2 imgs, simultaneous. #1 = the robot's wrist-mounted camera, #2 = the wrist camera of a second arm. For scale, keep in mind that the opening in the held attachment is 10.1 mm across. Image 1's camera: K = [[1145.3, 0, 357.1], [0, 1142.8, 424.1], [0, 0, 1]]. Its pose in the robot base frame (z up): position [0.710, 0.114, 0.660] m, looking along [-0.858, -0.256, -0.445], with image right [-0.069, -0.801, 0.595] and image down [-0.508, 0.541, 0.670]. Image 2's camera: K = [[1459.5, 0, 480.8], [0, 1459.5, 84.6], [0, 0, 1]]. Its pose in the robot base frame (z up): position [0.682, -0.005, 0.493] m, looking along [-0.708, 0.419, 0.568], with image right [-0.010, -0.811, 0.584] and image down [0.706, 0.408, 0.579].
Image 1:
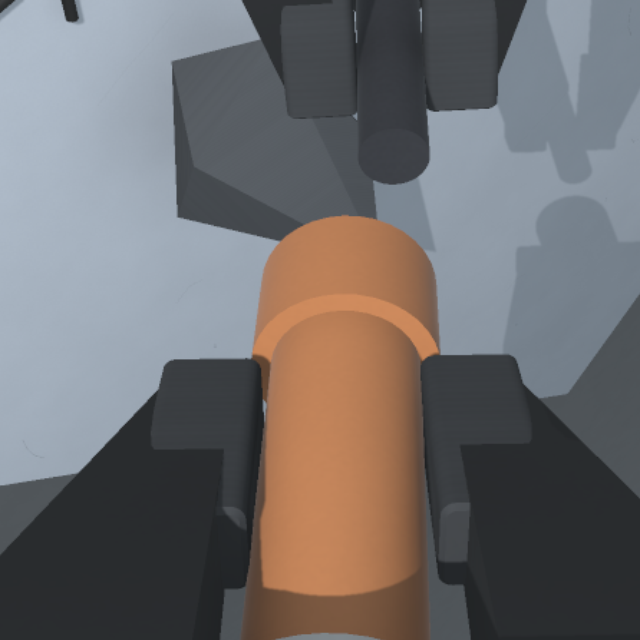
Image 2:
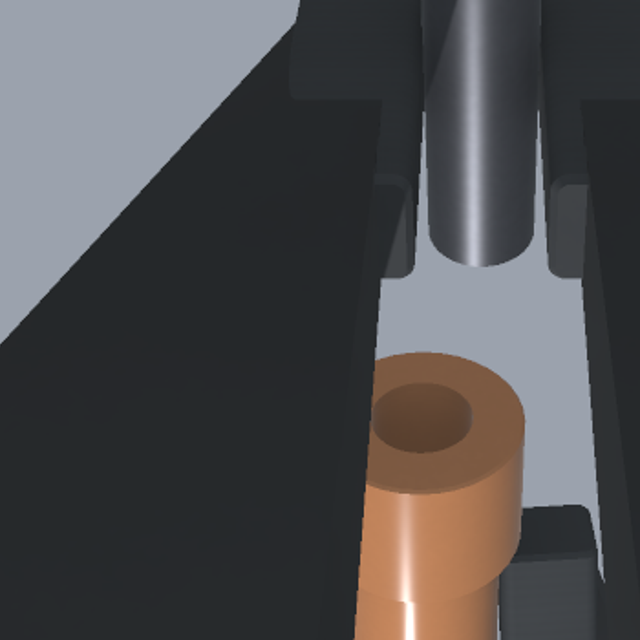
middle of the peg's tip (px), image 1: (393, 157)
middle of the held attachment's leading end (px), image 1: (349, 288)
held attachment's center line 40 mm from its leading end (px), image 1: (339, 553)
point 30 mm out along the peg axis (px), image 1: (401, 332)
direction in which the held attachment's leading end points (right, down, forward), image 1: [0.02, -0.69, 0.72]
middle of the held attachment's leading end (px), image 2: (421, 416)
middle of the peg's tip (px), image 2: (481, 228)
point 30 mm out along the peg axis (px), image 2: (481, 438)
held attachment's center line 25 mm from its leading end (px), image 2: (422, 596)
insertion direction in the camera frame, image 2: [0.00, -0.77, -0.63]
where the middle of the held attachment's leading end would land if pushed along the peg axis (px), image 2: (414, 242)
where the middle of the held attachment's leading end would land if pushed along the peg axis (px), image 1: (348, 149)
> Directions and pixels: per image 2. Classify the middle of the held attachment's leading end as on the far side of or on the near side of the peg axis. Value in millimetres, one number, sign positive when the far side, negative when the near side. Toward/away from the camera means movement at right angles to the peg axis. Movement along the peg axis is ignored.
-1.5
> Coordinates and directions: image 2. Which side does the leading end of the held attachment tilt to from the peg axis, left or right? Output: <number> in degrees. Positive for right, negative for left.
1
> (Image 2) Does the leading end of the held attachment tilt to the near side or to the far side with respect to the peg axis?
far side
